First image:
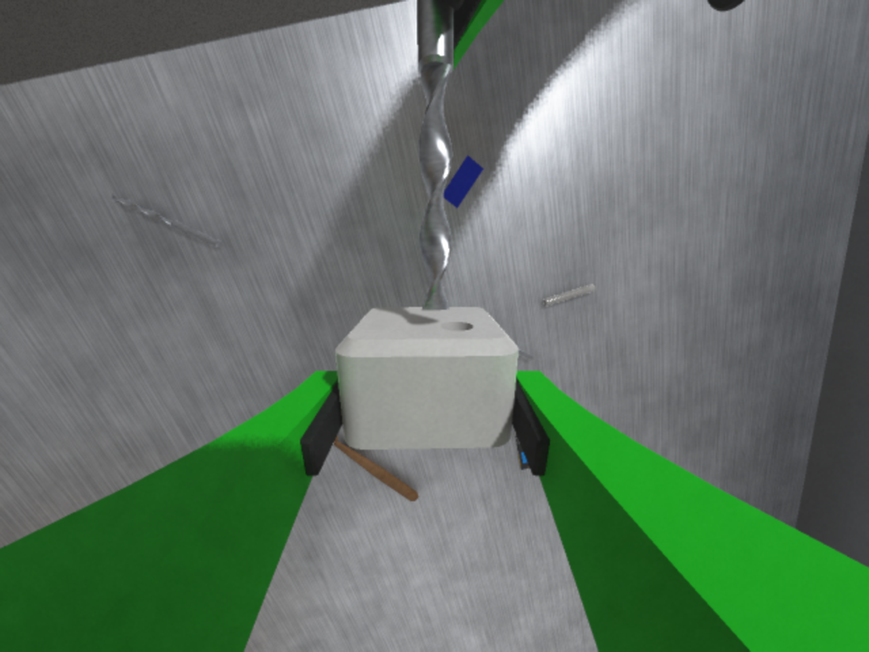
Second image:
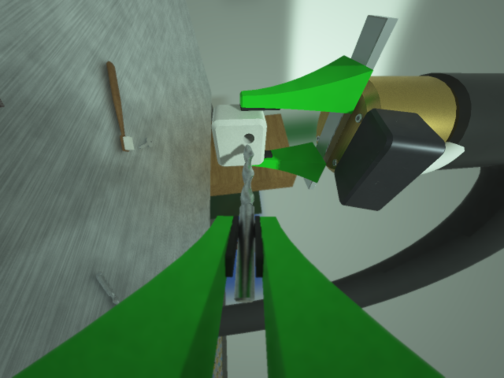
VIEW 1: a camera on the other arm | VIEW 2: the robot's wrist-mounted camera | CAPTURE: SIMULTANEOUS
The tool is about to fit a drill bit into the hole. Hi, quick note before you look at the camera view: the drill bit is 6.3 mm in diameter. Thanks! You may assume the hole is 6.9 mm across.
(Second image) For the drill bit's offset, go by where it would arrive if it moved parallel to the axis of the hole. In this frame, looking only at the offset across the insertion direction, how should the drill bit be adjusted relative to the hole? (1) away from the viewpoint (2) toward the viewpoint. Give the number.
2
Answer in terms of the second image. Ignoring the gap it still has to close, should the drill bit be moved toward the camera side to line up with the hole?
Yes
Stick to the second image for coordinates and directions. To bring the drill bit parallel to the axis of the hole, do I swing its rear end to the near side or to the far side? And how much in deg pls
Far side, 1 degree
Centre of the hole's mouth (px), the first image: [456, 326]
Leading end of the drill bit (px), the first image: [435, 309]
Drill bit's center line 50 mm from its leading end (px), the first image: [435, 20]
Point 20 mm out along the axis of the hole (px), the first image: [458, 223]
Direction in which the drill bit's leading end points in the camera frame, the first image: [0.00, 0.98, 0.18]
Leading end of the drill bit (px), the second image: [249, 148]
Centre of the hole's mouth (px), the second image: [248, 138]
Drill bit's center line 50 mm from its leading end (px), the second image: [246, 222]
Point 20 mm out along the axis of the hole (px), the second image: [251, 160]
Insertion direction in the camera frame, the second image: [-0.09, -0.76, 0.64]
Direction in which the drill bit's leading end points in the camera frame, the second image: [0.01, -0.76, 0.65]
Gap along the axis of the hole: 0.35 cm
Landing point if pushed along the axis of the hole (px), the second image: [248, 144]
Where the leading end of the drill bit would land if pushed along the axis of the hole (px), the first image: [435, 326]
